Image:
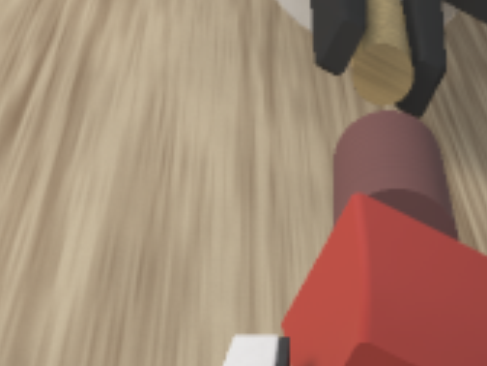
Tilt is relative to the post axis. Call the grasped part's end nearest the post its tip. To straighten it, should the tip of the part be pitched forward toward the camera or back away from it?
The tip should be pitched back away from the camera.
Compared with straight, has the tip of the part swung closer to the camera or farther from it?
closer
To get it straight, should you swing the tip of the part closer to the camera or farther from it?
farther
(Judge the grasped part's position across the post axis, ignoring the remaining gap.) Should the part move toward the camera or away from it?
toward
